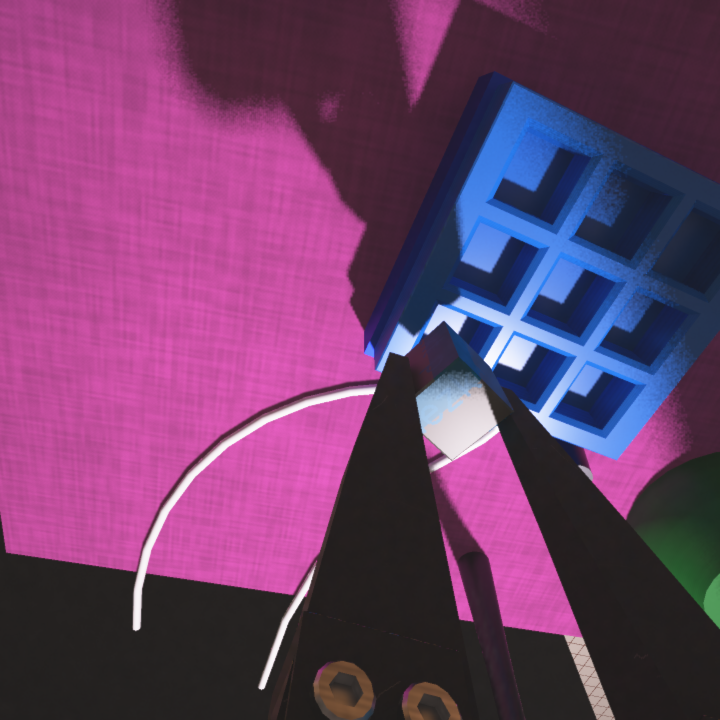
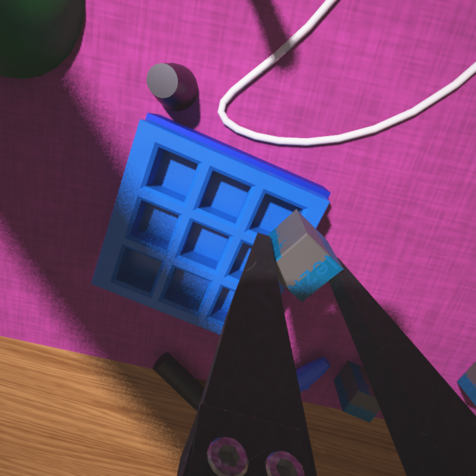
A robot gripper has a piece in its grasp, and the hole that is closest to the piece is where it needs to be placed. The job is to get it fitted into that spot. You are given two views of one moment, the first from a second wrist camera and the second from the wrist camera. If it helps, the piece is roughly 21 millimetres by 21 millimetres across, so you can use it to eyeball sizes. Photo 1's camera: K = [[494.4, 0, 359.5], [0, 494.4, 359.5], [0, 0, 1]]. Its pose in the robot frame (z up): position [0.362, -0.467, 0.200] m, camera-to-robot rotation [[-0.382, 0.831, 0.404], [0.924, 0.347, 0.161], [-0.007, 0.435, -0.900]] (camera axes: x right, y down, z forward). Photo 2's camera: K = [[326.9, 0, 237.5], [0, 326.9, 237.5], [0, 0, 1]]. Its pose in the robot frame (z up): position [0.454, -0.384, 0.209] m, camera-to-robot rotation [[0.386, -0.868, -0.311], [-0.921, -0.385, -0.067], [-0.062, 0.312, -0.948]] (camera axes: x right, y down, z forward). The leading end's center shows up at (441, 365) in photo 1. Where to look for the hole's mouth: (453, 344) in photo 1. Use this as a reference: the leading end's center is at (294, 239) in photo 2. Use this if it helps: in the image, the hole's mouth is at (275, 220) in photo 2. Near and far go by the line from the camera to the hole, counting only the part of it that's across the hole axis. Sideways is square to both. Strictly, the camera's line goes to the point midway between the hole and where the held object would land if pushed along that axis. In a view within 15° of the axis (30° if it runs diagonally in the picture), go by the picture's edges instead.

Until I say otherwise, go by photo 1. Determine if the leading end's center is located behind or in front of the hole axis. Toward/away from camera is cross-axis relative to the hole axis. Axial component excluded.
In front
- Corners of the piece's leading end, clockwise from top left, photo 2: (264, 239), (296, 210), (324, 239), (292, 266)
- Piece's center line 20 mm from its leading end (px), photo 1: (449, 394)
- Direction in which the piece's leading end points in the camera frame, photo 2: [0.03, -0.37, 0.93]
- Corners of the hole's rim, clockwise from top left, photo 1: (439, 306), (495, 329), (466, 380), (412, 359)
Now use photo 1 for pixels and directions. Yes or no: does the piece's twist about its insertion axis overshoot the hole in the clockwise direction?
Yes
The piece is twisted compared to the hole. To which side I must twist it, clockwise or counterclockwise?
Counterclockwise
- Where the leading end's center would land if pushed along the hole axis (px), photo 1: (432, 337)
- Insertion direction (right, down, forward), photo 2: [0.06, -0.31, 0.95]
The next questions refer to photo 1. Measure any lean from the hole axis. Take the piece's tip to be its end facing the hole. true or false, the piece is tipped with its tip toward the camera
false
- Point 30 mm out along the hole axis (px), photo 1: (469, 385)
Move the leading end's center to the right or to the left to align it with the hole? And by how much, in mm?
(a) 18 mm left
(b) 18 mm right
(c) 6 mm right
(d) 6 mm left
c
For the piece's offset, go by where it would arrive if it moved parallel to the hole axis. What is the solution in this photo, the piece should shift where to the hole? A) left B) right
B
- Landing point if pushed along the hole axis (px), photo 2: (290, 225)
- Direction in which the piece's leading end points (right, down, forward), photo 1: [0.03, -0.37, 0.93]
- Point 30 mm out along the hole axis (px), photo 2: (279, 238)
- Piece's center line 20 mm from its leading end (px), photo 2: (300, 257)
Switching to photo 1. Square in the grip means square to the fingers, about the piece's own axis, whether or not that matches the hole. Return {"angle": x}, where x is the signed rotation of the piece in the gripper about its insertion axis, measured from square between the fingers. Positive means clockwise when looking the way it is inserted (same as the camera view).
{"angle": 27}
